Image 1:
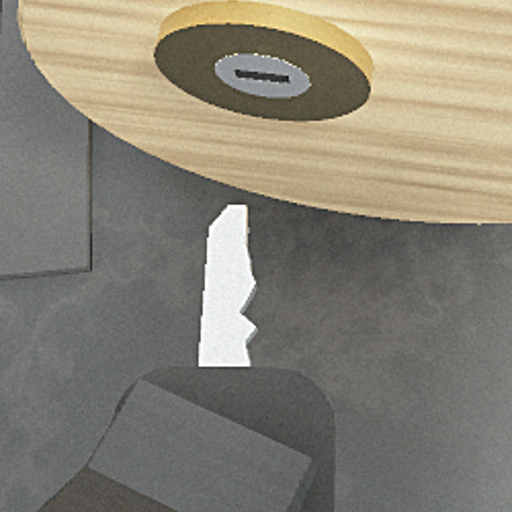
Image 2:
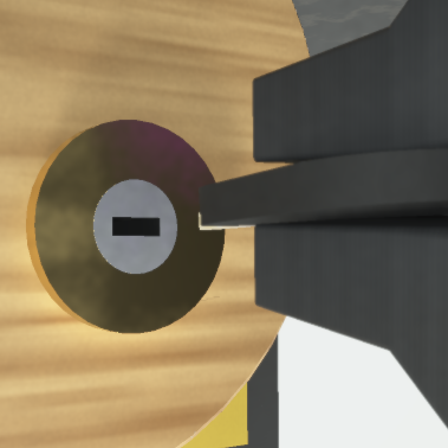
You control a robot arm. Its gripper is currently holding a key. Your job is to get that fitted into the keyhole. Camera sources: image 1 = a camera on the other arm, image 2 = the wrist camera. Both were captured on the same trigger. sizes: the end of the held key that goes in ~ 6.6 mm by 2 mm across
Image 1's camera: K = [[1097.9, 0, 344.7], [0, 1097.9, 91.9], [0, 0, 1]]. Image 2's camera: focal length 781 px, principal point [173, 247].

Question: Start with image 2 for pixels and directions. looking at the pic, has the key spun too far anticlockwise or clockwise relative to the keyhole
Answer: anticlockwise

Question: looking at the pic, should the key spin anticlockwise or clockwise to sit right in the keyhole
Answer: clockwise

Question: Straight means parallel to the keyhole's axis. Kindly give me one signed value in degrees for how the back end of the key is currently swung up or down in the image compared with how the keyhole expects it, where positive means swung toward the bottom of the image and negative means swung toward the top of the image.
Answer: -2°

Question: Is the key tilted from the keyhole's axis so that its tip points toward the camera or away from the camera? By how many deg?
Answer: 7° away
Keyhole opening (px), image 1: [262, 76]
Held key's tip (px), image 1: [238, 206]
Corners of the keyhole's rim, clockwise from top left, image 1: [234, 69], [288, 75], [290, 83], [236, 77]
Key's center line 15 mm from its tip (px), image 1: [230, 327]
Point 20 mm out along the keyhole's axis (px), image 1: [234, 221]
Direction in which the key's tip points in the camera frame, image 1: [0.03, -0.92, 0.40]
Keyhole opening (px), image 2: [136, 226]
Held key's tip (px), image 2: [207, 221]
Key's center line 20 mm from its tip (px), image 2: [302, 207]
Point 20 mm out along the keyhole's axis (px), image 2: [218, 220]
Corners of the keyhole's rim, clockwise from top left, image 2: [112, 216], [159, 217], [159, 236], [112, 235]
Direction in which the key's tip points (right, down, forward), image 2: [-0.39, 0.03, 0.92]
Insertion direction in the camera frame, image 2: [-0.50, 0.01, 0.87]
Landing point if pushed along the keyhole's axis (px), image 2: [134, 226]
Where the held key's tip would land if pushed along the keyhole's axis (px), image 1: [264, 76]
